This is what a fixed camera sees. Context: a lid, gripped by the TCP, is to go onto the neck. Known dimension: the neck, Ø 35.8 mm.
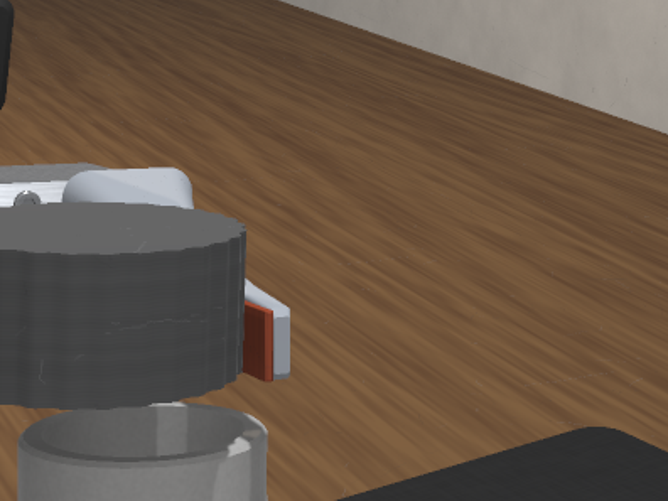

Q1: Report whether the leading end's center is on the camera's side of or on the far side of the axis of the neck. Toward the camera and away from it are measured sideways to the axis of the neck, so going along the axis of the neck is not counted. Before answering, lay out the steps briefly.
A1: Leading end at [91, 369], neck at [144, 429]
Gap along the axis ≈ 11.0 mm
Pushed straight on, it lands at [91, 445]
Its miss has a component of 13.6 px towards the camera
Scale that way ≈ 1.79 px/mm
Offset = 13.6 / 1.79 = 7.6 mm
=> Camera's side

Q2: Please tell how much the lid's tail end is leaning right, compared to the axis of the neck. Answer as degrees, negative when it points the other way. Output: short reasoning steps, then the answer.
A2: Leading end at [91, 369]
20 mm back along its center line: [95, 229]
If it were straight, that would be at [92, 228]
The difference has a component of 2.5 px right
At about 7.34 px/mm, that's 2.5 / 7.34 = 0.3 mm
Its tail end leans asin(0.3 / 20) = 1° that way, so its leading end points left
=> 1

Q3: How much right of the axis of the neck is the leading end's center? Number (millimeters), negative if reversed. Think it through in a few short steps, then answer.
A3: Leading end at [91, 369], neck at [144, 429]
Gap along the axis ≈ 11.0 mm
Pushed straight on, it lands at [91, 445]
Its miss has a component of 52.8 px left
Scale that way ≈ 7.13 px/mm
Offset = 52.8 / 7.13 = 7.4 mm
=> -7.4

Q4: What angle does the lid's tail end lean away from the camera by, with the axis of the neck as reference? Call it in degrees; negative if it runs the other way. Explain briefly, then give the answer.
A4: If it were straight, the lid would be seen about 77° from end-on
It's seen about 75° from end-on
Its tail end leans 77 - 75 = 2° towards the camera, so its leading end points away from the camera
=> -2
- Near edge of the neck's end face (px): [146, 461]
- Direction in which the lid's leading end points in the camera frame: [-0.05, 0.99, 0.10]
